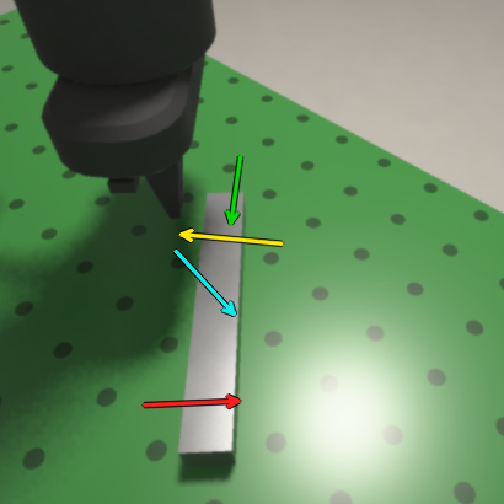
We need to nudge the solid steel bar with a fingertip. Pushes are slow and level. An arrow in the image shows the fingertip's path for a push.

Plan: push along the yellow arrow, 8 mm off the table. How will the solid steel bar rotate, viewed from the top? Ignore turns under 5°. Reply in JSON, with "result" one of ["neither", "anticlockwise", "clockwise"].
{"result": "anticlockwise"}
